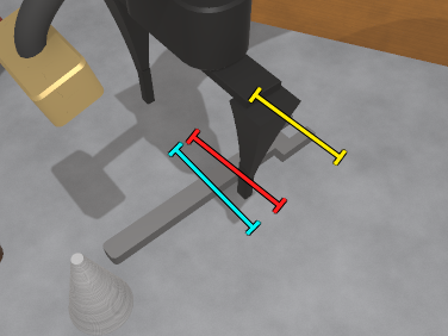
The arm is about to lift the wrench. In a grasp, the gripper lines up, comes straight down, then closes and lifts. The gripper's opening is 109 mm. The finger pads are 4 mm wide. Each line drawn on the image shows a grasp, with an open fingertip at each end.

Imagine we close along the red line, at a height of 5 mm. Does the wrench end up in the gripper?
Yes.
